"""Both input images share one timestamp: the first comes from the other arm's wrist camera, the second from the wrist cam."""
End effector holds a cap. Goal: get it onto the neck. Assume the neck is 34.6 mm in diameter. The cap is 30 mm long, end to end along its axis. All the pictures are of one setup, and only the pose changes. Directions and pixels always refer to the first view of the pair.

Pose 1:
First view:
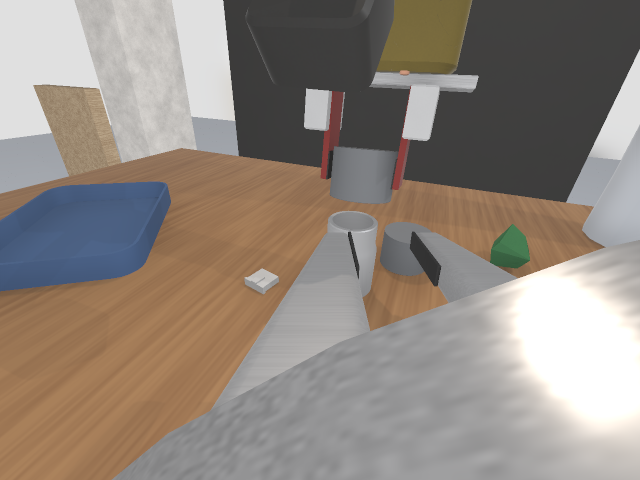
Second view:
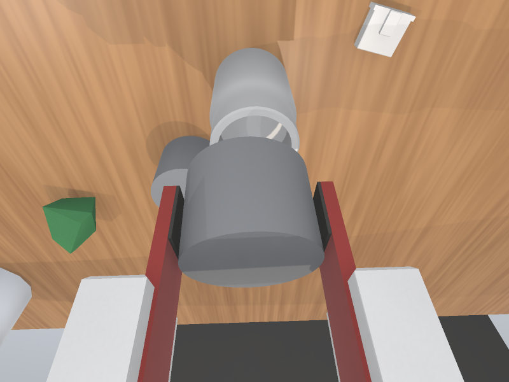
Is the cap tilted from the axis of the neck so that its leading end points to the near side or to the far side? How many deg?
near side, 11°

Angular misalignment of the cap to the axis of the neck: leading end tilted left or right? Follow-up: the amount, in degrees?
left, 1°

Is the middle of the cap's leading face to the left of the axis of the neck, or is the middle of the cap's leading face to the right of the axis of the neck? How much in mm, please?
right, 3 mm
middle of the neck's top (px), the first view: (352, 220)
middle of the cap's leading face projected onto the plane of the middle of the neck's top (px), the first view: (357, 221)

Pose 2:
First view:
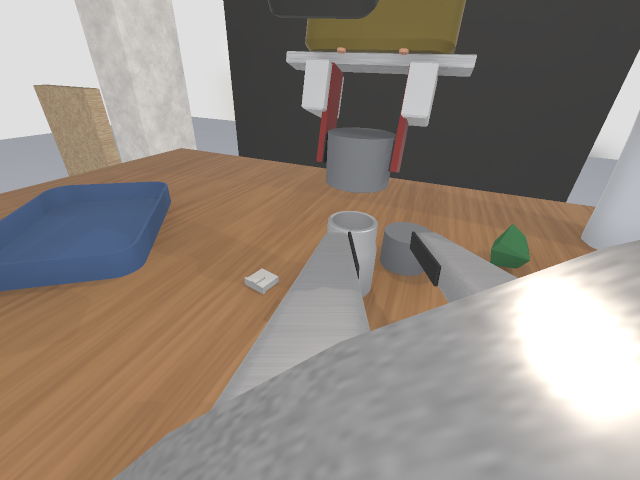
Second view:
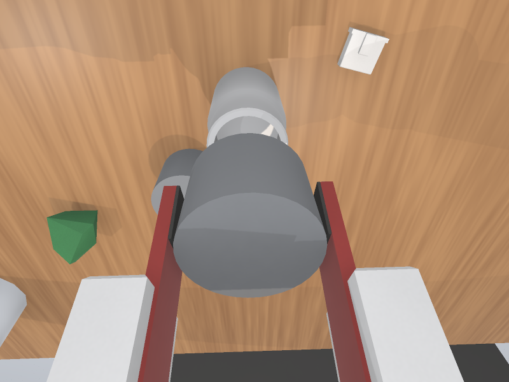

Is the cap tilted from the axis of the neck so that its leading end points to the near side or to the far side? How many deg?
0°

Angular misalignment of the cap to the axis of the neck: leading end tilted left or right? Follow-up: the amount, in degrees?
0°

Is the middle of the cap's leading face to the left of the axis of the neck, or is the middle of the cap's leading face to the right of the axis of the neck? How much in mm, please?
0 mm
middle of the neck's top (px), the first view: (352, 220)
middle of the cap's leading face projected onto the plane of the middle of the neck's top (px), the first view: (352, 220)

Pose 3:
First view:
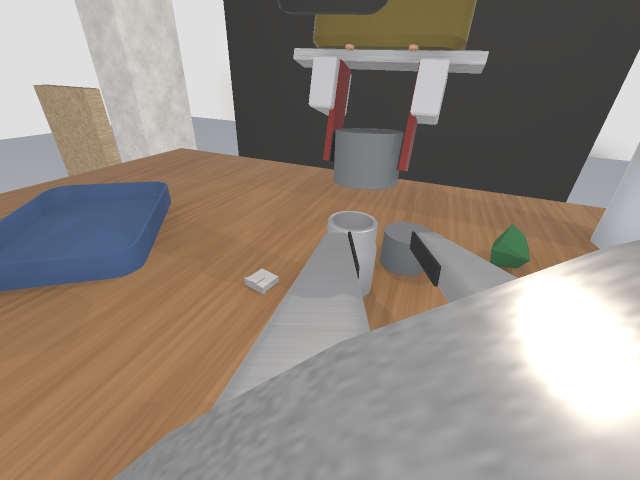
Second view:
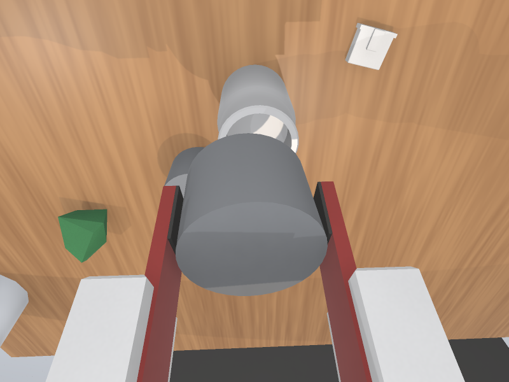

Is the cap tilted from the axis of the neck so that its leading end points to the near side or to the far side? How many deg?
near side, 4°

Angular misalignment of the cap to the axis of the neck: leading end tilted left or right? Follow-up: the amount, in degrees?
right, 2°

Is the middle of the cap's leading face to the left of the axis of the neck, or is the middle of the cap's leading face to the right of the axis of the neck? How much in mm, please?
right, 5 mm
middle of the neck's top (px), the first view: (352, 220)
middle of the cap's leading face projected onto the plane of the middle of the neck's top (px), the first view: (360, 222)

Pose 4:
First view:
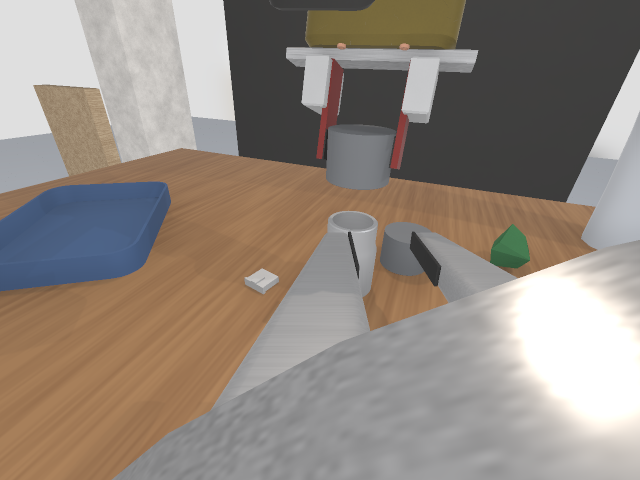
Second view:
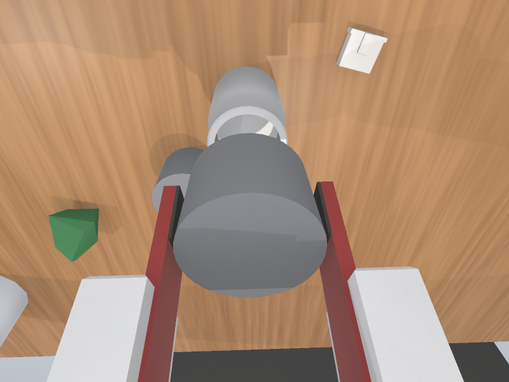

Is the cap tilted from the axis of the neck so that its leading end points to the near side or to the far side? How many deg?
0°

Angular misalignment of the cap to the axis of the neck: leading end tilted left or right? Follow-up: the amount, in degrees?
0°

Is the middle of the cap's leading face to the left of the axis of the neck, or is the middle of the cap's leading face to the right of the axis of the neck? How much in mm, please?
0 mm
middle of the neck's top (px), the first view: (352, 220)
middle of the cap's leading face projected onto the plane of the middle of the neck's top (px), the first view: (352, 220)

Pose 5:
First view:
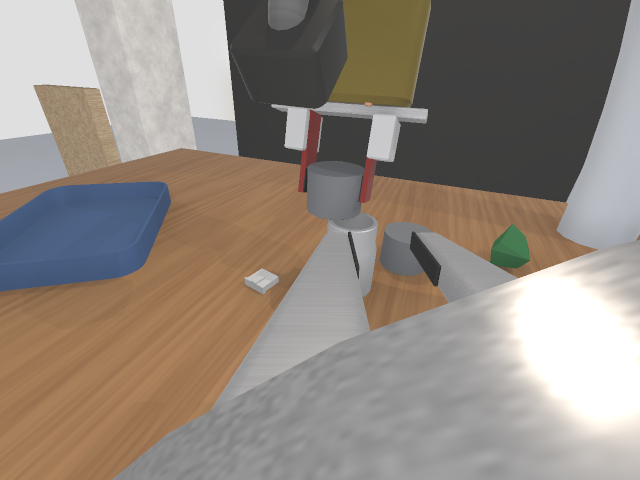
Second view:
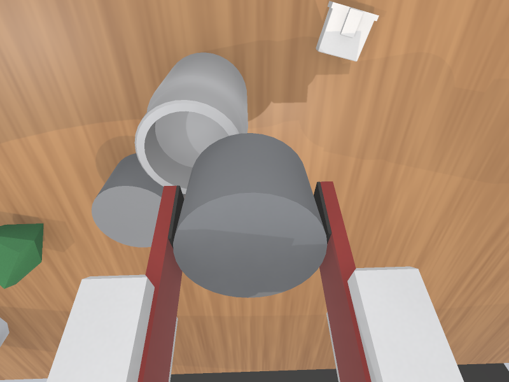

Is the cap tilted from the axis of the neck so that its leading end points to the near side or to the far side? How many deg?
0°

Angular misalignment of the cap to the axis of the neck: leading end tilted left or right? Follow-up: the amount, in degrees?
0°

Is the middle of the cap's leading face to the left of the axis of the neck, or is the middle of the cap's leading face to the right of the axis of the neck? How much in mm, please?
left, 14 mm
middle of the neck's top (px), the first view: (352, 220)
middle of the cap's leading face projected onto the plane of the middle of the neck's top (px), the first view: (333, 209)
